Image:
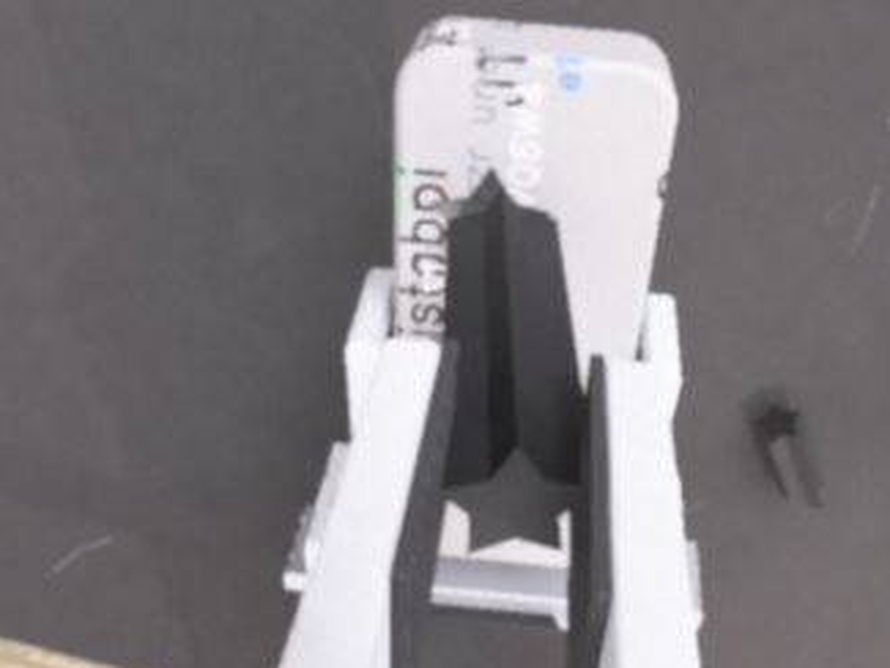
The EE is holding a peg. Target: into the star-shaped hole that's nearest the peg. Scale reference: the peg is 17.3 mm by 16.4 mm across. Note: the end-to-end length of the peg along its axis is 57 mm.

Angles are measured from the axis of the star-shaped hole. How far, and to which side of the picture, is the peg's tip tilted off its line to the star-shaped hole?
6° to the left
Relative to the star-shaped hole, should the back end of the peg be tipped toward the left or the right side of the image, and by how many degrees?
Toward the left side, 6 degrees
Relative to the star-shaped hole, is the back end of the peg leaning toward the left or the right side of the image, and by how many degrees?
Toward the right side, 6 degrees
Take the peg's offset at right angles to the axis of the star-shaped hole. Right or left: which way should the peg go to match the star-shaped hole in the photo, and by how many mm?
Left, 2 mm
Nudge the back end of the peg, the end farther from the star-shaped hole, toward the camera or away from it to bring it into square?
Toward the camera
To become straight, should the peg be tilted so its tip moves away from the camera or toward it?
It should be tilted so its tip moves away from the camera.
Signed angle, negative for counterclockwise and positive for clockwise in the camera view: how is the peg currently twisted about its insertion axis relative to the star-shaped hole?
-3°
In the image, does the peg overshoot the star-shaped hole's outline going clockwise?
No.
